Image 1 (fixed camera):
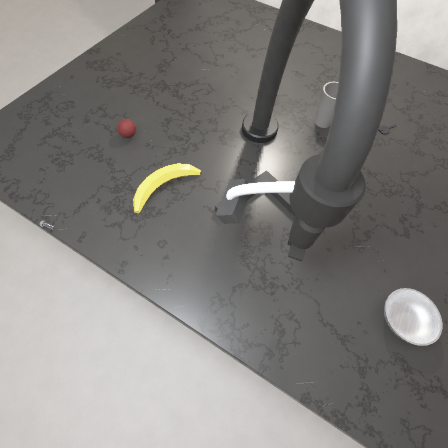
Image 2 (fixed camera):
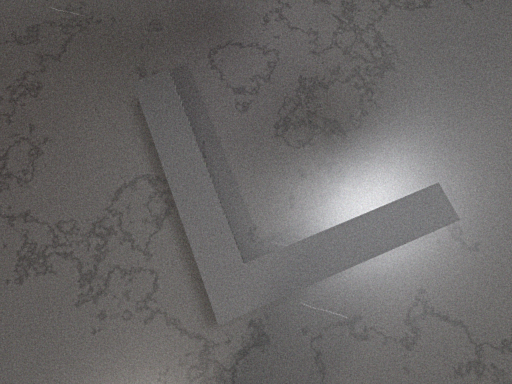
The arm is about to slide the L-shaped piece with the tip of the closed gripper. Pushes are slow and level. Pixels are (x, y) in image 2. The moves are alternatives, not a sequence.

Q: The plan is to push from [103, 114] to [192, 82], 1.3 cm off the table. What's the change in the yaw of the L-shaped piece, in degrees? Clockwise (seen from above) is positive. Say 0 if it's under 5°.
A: 19

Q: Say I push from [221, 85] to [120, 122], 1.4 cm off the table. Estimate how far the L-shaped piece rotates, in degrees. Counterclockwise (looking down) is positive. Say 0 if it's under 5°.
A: 21

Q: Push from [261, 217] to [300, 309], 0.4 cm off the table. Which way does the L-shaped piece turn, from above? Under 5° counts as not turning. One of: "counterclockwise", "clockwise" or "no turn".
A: no turn

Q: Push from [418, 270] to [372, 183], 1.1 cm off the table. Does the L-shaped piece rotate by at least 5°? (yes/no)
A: yes

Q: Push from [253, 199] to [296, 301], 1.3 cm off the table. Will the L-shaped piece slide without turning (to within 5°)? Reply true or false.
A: true

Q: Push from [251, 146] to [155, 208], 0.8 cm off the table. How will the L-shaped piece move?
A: It slides, and turns counterclockwise by about 25° (seen from above).

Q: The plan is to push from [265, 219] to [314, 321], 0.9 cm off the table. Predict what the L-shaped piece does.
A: It slides along with almost no turn.
